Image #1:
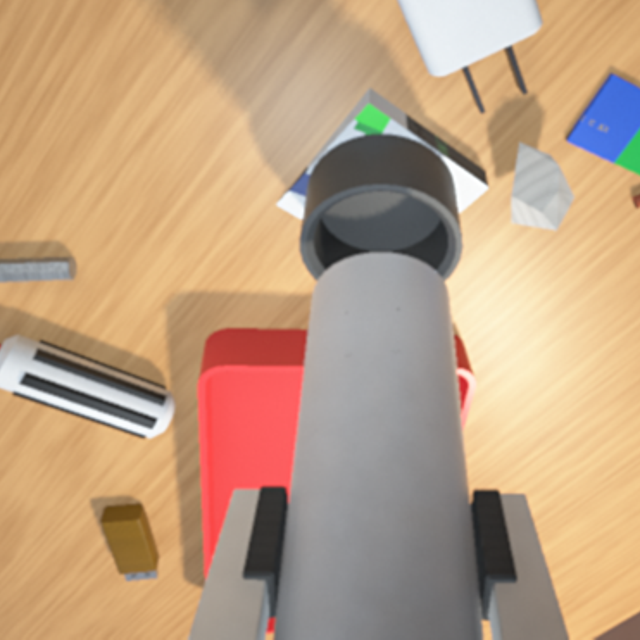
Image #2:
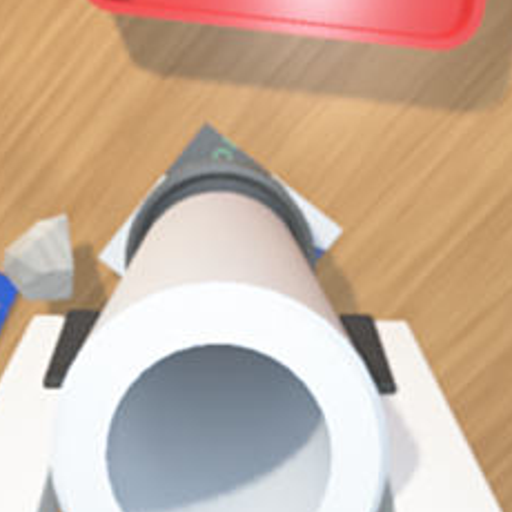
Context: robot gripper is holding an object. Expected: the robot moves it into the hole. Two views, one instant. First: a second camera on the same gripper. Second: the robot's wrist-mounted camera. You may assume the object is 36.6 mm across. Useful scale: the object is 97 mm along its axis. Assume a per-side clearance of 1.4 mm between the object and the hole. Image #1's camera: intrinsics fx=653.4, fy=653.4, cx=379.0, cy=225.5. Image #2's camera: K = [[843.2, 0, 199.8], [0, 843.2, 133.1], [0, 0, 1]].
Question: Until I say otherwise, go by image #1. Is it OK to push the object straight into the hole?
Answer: Yes. It's lined up and straight, so push it straight in.
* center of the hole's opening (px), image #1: (380,249)
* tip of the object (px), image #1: (380,302)
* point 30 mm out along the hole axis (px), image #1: (380,330)
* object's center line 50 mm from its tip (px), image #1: (379,481)
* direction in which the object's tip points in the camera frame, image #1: [0.01, -0.66, 0.75]
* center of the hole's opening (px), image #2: (219,259)
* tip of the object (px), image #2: (219,274)
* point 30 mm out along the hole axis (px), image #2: (219,285)
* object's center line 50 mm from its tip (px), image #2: (219,334)
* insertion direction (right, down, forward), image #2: [0.03, -0.03, 1.00]
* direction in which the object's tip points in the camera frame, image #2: [0.02, -0.03, 1.00]
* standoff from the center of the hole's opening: 20.0 mm
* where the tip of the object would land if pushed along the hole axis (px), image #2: (219,257)
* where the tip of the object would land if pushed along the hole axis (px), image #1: (381,250)
